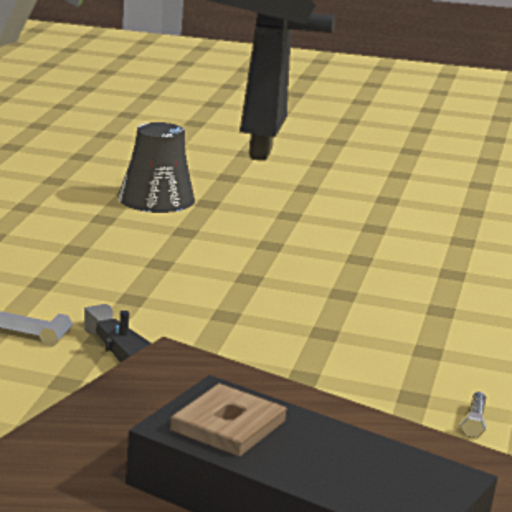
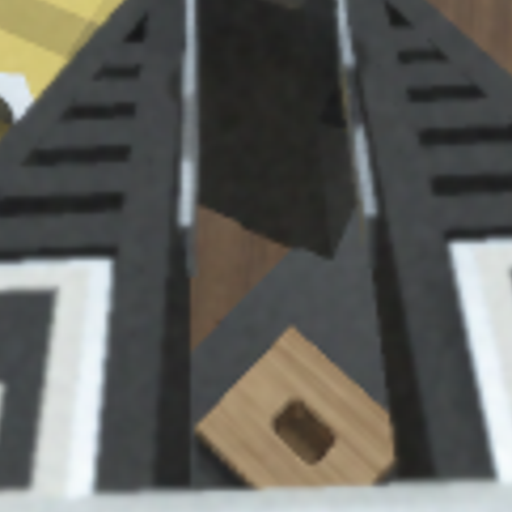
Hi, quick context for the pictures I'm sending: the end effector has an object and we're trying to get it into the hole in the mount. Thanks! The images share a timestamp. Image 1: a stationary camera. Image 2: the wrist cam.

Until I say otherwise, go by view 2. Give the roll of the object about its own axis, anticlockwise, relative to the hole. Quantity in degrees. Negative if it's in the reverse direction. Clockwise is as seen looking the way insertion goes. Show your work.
Across its tip, its midline runs from (252, 214) to (305, 236)
Matched to the hole, that would run from (257, 206) to (300, 243)
So it's rolled about 19° anticlockwise
=> 19
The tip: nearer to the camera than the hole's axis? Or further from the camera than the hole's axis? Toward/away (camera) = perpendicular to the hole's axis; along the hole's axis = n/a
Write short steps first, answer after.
View 2: tip at (278, 225), hole at (303, 432)
View 1: tip at (260, 156), hole at (229, 411)
Let g be the gap along the axis, d the offset away from view 2's camera, and s the offset to the right in view 2
s ≈ -1.7 mm
In view 2 it looks 19.3 mm out along the axis: 0.27 g + 0.96 d + 0.02 s = 19.3
In view 1 it looks 58.8 mm out along the axis: 0.87 g + 0.14 d - 0.47 s = 58.8
Solving: g = 66.4 mm, d = 1.5 mm
=> further
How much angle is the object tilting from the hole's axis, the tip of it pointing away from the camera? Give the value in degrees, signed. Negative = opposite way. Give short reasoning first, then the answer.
If it were straight, the object would be seen about 23° from end-on
It's seen about 23° from end-on
Its back end leans 23 - 23 = 0°
=> 0
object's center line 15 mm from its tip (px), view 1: (266, 92)
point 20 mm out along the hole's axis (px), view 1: (236, 340)
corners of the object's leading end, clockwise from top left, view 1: (254, 152), (270, 153), (265, 161), (249, 159)
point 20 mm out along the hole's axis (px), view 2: (301, 386)
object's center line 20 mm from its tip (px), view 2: (273, 131)
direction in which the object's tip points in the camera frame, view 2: [0.09, 0.55, 0.83]
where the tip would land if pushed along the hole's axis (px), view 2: (289, 420)
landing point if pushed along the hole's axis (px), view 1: (234, 407)
